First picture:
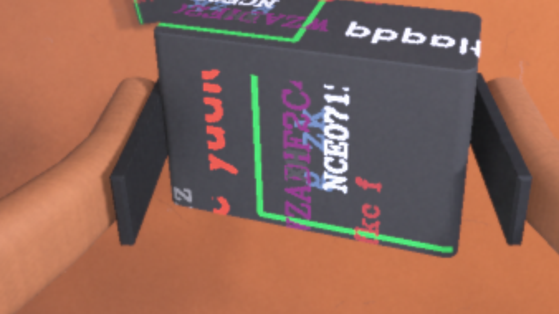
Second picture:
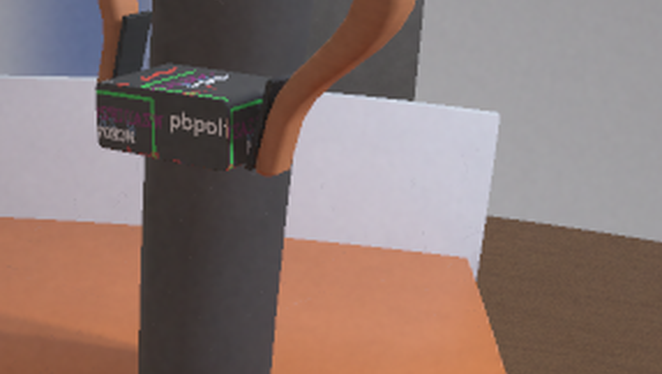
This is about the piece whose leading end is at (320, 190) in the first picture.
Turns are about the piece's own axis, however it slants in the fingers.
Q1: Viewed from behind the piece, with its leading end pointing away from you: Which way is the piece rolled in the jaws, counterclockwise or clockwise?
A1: clockwise

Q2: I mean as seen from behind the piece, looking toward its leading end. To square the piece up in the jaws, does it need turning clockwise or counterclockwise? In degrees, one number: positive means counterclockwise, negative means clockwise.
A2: 15

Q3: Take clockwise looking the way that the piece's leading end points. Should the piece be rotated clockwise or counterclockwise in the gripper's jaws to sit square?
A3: counterclockwise
